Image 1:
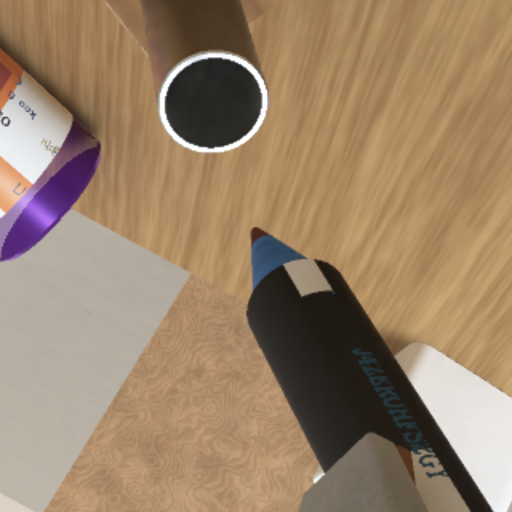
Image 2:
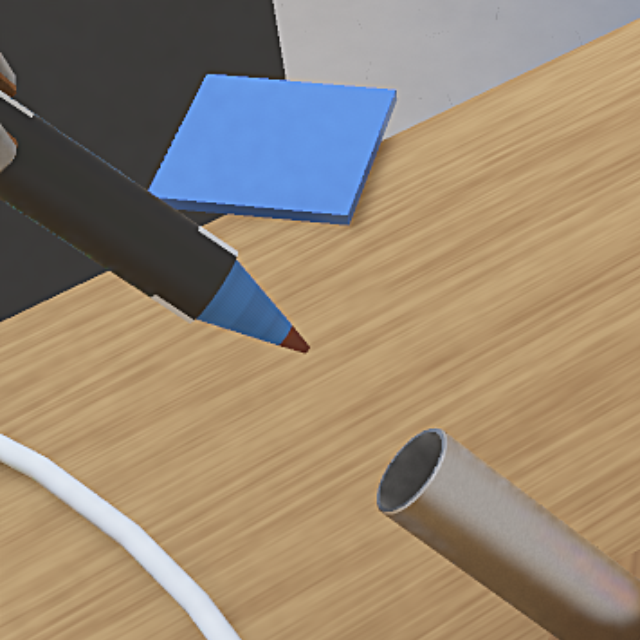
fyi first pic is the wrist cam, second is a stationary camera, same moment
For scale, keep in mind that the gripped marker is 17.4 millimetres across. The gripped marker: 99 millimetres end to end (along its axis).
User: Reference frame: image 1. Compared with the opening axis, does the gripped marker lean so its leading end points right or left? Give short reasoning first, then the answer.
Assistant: Leading end at (255, 231)
50 mm back along its center line: (356, 406)
If it were straight, that would be at (301, 419)
The difference has a component of 56.3 px right
At about 6.8 px/mm, that's 56.3 / 6.8 = 8.3 mm
Its tail end leans asin(8.3 / 50) = 10° that way, so its leading end points left
So: Left
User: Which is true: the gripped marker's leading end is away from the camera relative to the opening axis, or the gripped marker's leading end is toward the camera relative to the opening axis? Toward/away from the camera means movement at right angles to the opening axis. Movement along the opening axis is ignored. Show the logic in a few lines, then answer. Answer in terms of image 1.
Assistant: Image 1: leading end at (255, 231), opening at (213, 104)
Image 2: leading end at (307, 350), opening at (410, 469)
Let g be the gap along the axis, d the offset away from image 1's camera, and s the offset to the right in image 1
s ≈ 2.0 mm
In image 1 it looks 22.9 mm out along the axis: 0.47 g + 0.88 d - 0.01 s = 22.9
In image 2 it looks 31.4 mm out along the axis: 0.9 g + 0.17 d + 0.39 s = 31.4
Solving: g = 32.4 mm, d = 8.8 mm
So: Away
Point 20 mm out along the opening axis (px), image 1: (225, 157)
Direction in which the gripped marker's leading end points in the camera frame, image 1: [-0.30, -0.63, 0.72]
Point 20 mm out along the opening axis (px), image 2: (339, 417)
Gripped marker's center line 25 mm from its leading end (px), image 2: (204, 281)
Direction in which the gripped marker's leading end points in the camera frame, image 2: [0.78, 0.53, 0.33]
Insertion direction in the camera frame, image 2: [0.69, 0.55, 0.47]
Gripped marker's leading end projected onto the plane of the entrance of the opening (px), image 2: (421, 436)
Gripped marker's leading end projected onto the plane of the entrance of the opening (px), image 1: (233, 141)
